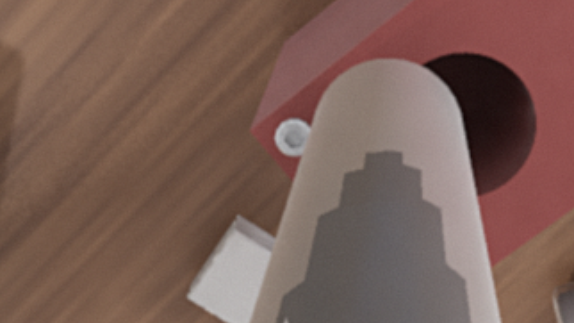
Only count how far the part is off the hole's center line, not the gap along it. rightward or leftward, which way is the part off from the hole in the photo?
leftward
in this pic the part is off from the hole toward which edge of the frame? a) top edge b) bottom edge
a
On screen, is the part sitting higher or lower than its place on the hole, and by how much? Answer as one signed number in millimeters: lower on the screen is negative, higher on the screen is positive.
+1.1 mm
